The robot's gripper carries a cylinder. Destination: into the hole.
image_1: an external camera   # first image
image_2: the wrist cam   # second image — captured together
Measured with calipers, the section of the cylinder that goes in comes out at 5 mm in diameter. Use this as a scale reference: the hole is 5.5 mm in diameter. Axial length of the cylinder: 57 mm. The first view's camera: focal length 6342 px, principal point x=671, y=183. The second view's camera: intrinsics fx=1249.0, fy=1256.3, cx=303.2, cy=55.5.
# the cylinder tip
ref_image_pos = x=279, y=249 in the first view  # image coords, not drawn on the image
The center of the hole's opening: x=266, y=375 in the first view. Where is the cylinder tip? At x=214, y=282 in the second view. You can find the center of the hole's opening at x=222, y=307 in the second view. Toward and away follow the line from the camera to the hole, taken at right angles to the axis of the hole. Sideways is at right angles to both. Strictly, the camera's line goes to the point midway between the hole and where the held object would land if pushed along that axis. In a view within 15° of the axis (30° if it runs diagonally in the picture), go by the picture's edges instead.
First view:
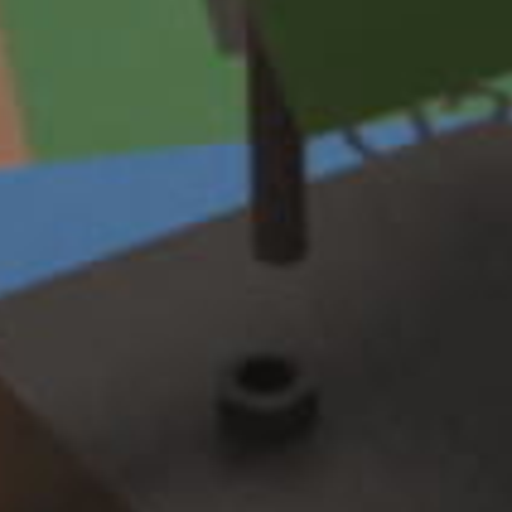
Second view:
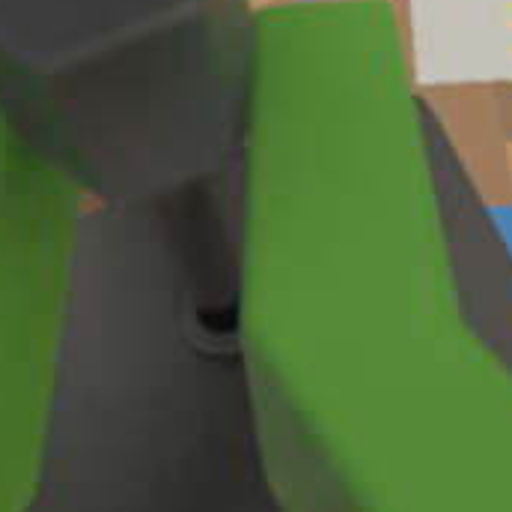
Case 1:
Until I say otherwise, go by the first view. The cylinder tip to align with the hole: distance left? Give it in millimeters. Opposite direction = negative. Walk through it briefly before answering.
Tip at x=279, y=249, hole at x=266, y=375
Gap along the axis ≈ 13.0 mm
Pushed straight in, it lands at x=282, y=367
Its miss has a component of 16.3 px right
Scale that way ≈ 11.21 px/mm
Offset = 16.3 / 11.21 = 1.5 mm
Answer: 1.5

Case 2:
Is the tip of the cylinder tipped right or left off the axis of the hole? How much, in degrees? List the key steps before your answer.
Tip at x=279, y=249
10 mm back along its center line: x=276, y=156
If it were straight, that would be at x=276, y=156
The difference has a component of 0.0 px right
At about 11.47 px/mm, that's 0.0 / 11.47 = 0.0 mm
Its top leans asin(0.0 / 10) = 0° that way
Answer: 0 deg

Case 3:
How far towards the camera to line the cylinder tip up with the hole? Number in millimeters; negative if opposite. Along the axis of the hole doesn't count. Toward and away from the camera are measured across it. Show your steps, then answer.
The first view: tip at x=279, y=249, hole at x=266, y=375
The second view: tip at x=214, y=282, hole at x=222, y=307
Let g be the gap along the axis, d the offset away from the first view's camera, and s the offset to the right in the first view
s ≈ 1.5 mm
In the first view it looks 11.1 mm out along the axis: 0.8 g + 0.6 d = 11.1
In the second view it looks 0.2 mm across the axis (right is positive): 0.87 d - 0.5 s = 0.2
Solving: g = 13.1 mm, d = 1.1 mm
Answer: 1.1

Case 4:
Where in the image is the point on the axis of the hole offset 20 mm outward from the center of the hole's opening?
x=261, y=192

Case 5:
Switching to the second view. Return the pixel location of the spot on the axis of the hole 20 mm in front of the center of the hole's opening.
x=194, y=238

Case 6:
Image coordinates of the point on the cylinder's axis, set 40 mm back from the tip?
x=135, y=80

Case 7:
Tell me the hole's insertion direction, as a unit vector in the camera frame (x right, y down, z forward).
[0.06, 0.47, 0.88]

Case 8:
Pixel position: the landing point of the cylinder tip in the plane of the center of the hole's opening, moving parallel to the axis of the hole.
x=230, y=322

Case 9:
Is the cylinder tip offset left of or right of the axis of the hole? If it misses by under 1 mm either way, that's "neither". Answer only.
neither
